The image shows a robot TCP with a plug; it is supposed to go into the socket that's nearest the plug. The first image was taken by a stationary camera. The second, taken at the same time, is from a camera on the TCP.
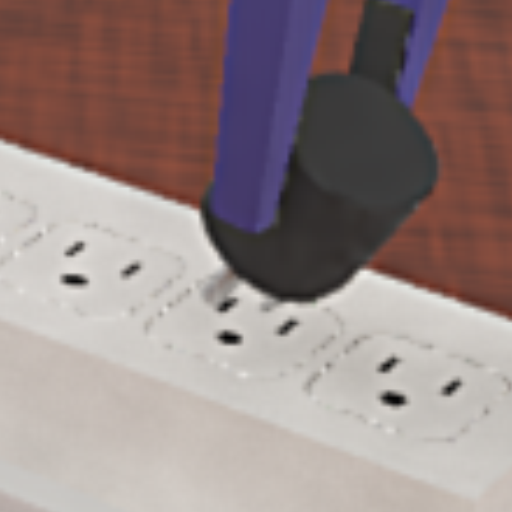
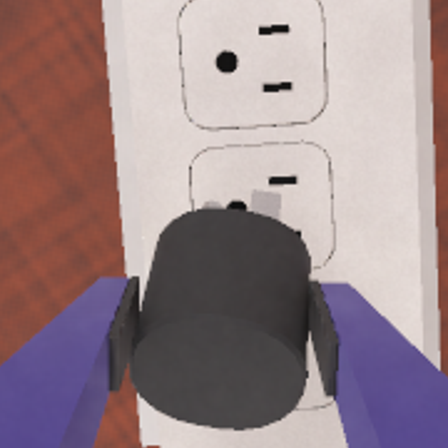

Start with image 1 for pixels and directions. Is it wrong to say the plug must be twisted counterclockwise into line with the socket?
No
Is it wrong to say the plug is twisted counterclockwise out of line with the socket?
Yes
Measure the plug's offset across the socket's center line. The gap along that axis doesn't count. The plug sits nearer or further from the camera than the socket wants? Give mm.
Nearer, 4 mm.
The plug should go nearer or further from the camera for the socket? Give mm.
Further, 4 mm.
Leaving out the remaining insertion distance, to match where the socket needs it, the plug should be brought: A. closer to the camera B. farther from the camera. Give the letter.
B
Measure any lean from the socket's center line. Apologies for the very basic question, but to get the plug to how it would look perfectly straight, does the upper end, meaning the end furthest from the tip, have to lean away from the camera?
Yes
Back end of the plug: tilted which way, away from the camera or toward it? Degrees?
Toward the camera, 18°
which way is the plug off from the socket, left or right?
left
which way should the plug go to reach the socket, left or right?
right
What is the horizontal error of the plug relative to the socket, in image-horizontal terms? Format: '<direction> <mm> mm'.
left 3 mm
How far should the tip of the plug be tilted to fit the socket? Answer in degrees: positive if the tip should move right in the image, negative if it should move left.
+23°
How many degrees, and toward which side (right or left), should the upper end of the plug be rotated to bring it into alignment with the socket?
23° to the left
